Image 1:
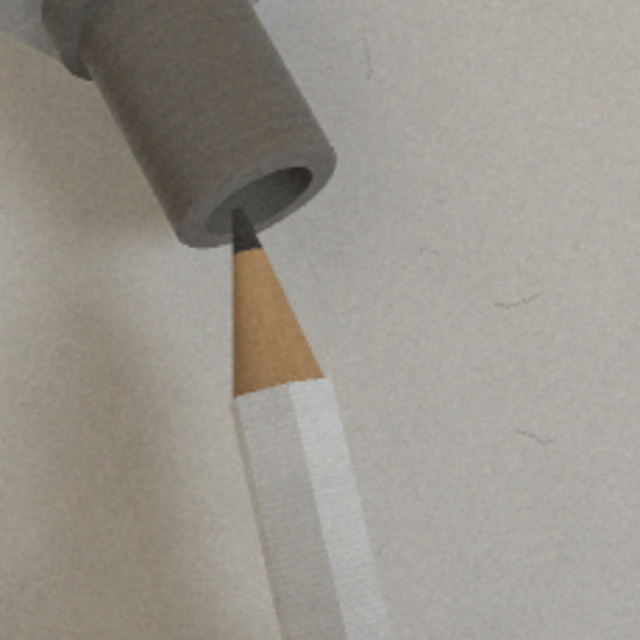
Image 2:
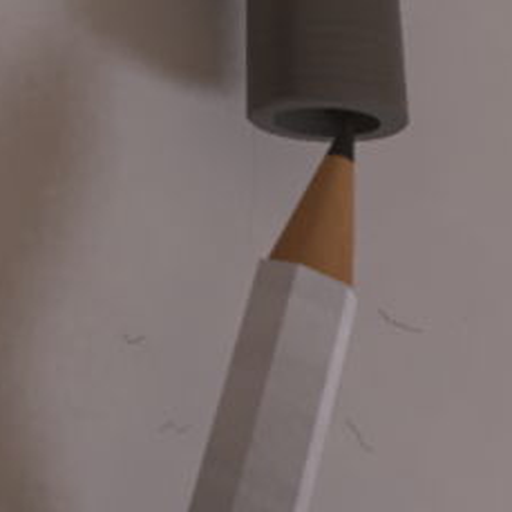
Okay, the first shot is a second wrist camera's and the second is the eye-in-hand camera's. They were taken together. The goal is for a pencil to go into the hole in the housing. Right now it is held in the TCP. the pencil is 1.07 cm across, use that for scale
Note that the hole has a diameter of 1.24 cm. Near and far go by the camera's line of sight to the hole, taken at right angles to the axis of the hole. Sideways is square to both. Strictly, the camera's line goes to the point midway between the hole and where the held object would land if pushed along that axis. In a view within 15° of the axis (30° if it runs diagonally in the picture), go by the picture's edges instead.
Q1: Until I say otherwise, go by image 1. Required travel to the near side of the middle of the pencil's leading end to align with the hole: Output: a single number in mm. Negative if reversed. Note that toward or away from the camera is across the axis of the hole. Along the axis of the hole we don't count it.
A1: -7.6

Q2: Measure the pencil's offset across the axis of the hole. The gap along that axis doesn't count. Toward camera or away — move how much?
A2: 7.6 mm away from the camera.

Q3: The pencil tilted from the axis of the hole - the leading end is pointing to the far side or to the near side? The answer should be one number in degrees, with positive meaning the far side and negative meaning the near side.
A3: -5

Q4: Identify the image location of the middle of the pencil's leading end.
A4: (237, 208)

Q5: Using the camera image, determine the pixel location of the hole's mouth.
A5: (259, 201)

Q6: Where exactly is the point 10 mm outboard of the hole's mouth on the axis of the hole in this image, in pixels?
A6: (305, 283)

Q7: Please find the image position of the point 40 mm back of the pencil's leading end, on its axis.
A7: (330, 615)

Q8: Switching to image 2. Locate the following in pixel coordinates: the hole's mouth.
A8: (325, 122)

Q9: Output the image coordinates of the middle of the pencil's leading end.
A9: (348, 124)

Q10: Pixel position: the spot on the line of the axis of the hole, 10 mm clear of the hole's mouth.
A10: (328, 205)

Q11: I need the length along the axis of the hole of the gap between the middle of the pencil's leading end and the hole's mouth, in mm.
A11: 2.3 mm

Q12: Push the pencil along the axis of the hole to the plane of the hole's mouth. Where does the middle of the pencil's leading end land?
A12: (347, 104)

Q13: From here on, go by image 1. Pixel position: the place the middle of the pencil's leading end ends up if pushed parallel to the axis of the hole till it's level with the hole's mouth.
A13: (227, 189)
